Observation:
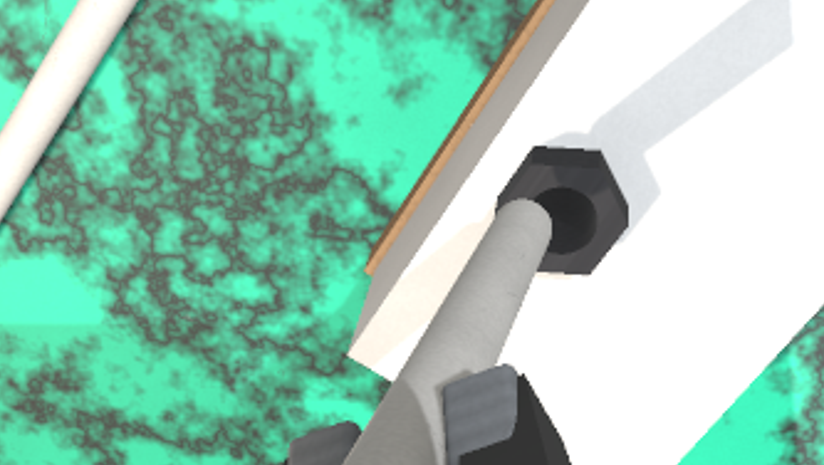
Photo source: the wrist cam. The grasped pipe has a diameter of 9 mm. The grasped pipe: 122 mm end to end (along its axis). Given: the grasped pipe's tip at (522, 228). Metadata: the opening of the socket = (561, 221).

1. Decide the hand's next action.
Tilt the grasped pipe's tail end 5° to the right and 10° away from the viewer, pivoting on its tip. Move the grasped pipe 5.8 mm to the right and 3.9 mm away from the viewer. Then push it straight in.
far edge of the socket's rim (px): (557, 254)
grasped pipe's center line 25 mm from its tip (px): (498, 274)
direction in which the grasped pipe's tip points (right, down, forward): [0.18, -0.37, 0.91]
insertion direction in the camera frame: [0.11, -0.54, 0.83]
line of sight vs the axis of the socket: 25°
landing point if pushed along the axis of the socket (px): (527, 195)
